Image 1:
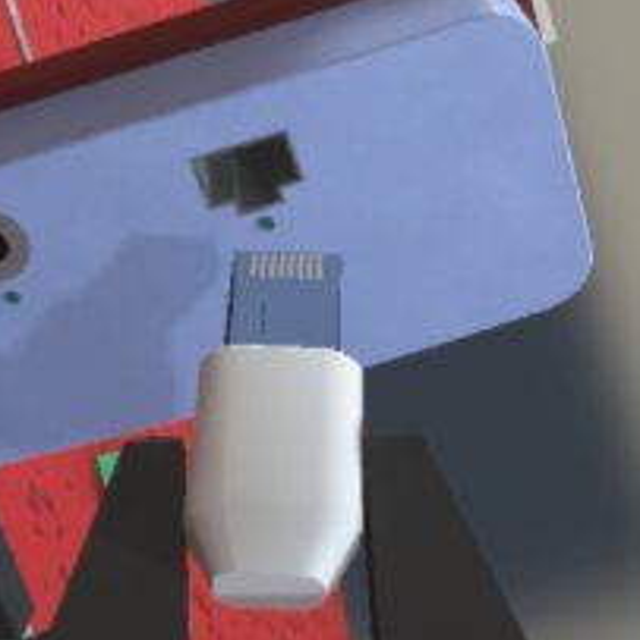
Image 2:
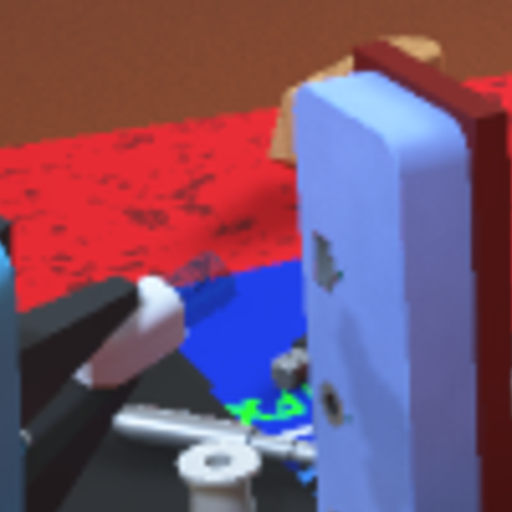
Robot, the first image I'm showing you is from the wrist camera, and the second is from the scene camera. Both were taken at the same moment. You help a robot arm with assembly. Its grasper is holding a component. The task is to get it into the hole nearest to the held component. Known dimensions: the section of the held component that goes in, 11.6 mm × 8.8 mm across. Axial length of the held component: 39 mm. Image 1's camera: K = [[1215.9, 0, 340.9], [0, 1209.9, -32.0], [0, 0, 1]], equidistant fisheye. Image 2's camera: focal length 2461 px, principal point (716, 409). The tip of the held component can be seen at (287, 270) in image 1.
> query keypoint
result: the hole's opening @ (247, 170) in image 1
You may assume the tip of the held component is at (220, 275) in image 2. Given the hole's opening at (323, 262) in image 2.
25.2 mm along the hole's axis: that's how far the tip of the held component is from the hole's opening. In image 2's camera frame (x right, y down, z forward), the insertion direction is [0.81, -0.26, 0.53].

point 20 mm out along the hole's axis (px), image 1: (256, 253)
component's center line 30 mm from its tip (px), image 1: (273, 505)
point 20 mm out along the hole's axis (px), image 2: (242, 283)
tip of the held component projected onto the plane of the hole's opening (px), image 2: (322, 249)
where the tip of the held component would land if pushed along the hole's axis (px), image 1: (271, 163)
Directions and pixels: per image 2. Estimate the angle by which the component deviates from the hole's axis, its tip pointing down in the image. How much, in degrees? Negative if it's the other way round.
-16
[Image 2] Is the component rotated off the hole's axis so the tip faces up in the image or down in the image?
up
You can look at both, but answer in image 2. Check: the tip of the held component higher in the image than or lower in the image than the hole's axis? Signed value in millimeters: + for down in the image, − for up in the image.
-2.8
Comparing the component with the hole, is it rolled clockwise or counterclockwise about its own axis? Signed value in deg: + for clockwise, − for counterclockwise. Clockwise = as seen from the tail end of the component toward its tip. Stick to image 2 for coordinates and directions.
17
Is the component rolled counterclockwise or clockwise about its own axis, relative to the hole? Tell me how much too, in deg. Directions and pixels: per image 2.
clockwise, 17°
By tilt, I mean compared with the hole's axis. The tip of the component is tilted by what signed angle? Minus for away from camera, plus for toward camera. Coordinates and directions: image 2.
-6°
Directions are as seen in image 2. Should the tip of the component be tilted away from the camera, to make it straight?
No
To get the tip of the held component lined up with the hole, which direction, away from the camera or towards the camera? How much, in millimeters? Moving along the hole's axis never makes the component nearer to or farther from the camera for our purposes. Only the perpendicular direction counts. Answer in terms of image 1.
away, 0.6 mm
